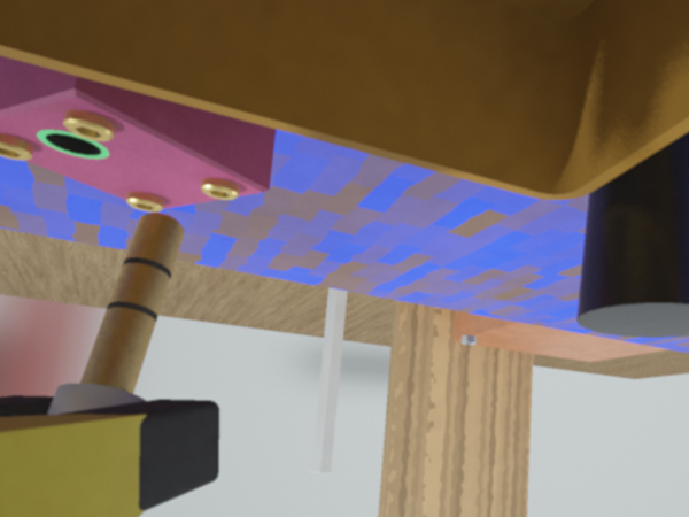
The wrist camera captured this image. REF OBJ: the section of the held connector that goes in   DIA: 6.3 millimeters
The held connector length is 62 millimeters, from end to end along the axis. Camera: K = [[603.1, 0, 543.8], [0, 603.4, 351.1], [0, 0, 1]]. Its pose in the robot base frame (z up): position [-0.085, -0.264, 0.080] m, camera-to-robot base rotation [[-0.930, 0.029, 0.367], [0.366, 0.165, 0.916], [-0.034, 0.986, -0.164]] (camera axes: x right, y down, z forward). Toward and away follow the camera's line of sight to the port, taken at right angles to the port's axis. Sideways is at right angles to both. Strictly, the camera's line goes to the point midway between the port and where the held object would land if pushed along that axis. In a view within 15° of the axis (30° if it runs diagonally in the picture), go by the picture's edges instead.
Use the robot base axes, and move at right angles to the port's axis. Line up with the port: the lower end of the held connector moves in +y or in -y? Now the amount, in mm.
8.9 mm -y

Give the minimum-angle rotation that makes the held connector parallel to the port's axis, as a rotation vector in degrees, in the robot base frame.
[-14, 6, 0]

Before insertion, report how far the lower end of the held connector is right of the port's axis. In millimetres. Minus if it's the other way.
+12.8

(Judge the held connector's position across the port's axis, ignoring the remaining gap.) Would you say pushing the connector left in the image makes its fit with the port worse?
No

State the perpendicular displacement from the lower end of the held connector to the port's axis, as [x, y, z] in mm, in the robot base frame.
[10.1, -8.9, 0.0]

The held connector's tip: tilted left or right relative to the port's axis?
right

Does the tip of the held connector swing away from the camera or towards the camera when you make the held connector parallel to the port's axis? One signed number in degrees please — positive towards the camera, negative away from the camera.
+12.4

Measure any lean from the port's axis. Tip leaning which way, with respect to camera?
Away from the camera.

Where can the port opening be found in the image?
(74, 144)

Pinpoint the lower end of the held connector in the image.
(164, 220)

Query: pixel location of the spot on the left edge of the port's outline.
(45, 137)

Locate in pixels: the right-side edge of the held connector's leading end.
(179, 225)

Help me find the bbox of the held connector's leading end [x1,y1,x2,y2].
[148, 212, 179, 228]

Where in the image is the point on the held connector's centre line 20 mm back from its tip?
(126, 332)

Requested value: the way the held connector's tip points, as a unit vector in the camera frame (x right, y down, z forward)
[0.02, -0.91, 0.41]

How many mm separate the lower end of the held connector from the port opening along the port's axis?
10.2 mm

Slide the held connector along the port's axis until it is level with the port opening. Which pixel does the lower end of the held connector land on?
(172, 161)
